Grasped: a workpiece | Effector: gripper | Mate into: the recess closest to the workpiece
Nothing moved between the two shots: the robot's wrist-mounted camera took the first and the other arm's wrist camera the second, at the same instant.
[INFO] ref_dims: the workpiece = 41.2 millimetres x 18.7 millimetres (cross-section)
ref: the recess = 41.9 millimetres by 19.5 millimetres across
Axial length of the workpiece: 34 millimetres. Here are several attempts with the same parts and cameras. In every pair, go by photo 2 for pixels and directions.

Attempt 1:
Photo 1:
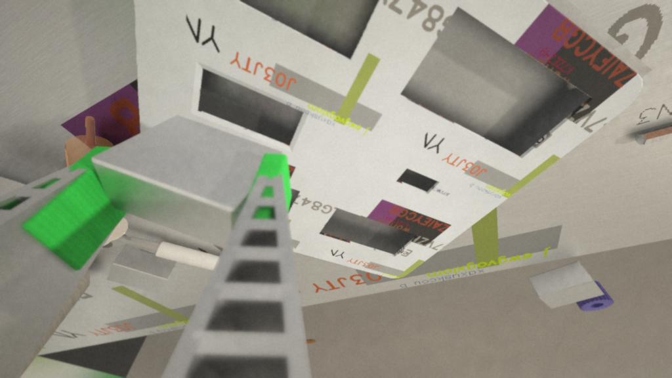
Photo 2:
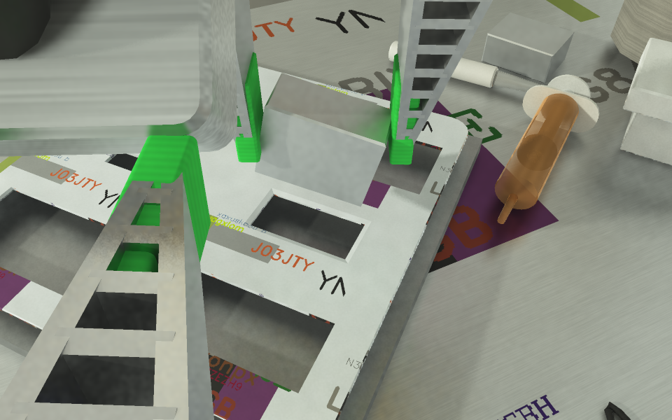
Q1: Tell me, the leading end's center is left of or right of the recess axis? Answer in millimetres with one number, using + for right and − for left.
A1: 3.6
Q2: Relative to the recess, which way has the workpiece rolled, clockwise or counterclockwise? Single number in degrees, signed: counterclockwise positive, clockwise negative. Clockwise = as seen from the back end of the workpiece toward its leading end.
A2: 11.8
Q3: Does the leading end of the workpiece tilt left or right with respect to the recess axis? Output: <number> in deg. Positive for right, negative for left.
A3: -12.0
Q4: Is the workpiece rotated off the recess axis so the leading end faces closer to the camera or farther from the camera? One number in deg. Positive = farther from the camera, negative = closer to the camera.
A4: 6.7
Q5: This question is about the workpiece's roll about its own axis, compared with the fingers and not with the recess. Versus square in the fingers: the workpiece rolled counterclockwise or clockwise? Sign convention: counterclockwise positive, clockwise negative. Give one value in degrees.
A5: -12.2
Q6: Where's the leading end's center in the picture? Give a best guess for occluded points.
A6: [314, 172]
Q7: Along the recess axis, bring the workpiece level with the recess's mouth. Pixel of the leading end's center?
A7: [315, 210]

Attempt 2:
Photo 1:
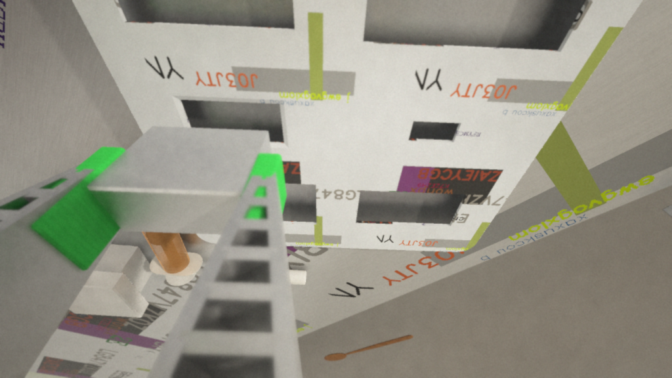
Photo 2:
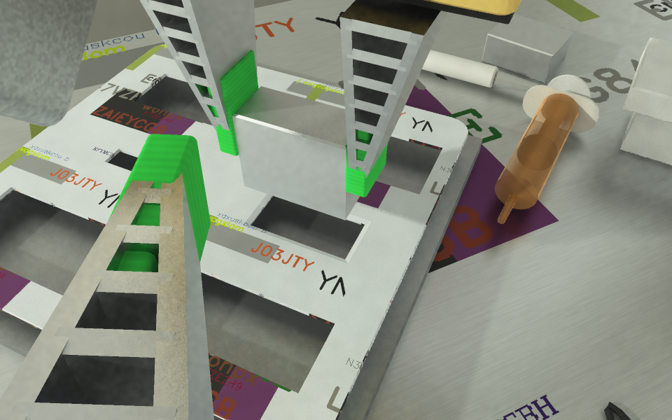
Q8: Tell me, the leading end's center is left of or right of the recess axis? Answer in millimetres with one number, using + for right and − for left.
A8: 0.0
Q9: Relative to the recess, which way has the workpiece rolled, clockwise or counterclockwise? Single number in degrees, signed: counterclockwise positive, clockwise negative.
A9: 0.0
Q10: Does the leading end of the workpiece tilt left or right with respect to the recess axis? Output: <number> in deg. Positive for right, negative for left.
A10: 0.0
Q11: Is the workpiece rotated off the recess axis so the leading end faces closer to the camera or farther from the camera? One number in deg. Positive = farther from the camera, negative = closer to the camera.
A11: 0.0
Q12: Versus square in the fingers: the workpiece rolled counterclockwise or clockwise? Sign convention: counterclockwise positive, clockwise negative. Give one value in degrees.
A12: 0.0
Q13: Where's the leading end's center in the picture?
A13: [305, 187]
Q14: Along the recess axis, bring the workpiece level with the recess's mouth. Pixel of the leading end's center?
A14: [307, 223]

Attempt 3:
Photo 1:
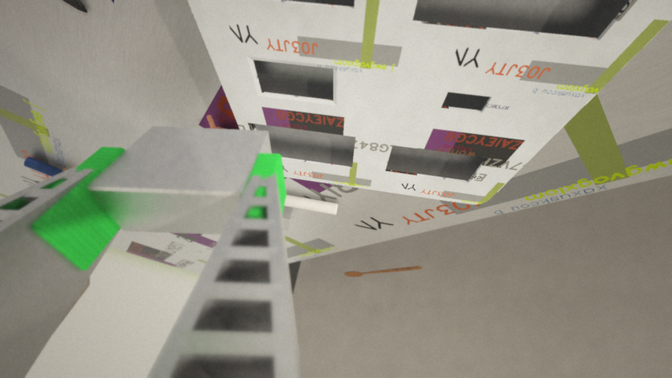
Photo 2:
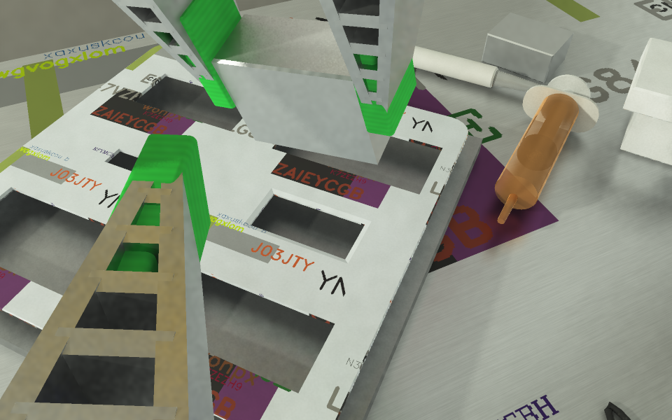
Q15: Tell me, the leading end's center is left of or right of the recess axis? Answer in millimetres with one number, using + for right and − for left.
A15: 7.9
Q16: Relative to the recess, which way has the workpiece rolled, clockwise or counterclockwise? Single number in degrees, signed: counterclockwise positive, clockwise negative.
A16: 0.0
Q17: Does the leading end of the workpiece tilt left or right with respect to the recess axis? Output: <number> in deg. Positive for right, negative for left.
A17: 14.0
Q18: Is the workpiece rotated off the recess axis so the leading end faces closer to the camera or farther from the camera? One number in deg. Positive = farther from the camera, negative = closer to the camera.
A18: 9.3
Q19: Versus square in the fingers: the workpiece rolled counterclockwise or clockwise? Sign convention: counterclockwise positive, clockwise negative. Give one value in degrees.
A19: 0.0
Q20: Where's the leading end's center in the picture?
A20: [326, 129]
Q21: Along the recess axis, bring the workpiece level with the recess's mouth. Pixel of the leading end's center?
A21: [328, 250]

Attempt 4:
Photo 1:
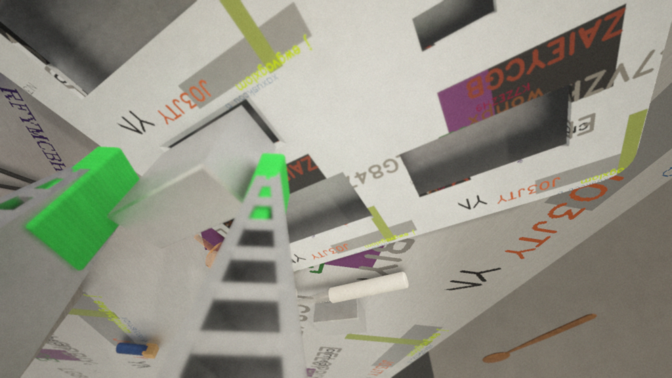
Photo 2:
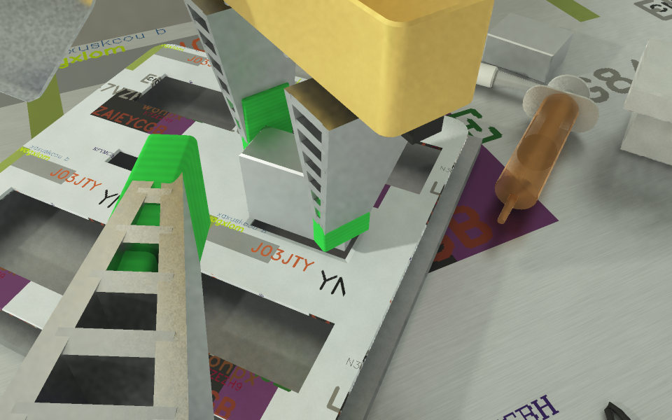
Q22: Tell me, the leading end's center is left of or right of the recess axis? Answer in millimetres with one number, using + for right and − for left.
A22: -0.1
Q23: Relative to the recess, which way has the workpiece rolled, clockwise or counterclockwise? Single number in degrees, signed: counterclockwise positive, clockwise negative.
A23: 0.0
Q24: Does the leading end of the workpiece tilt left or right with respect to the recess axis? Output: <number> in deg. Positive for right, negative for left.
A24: -0.1
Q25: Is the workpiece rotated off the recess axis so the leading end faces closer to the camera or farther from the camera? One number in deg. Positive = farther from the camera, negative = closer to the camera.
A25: 0.1
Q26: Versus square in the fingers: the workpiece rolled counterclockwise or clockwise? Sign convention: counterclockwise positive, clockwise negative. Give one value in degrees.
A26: 31.2
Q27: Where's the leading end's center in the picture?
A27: [306, 218]
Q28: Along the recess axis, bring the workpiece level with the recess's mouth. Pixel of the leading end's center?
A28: [307, 223]
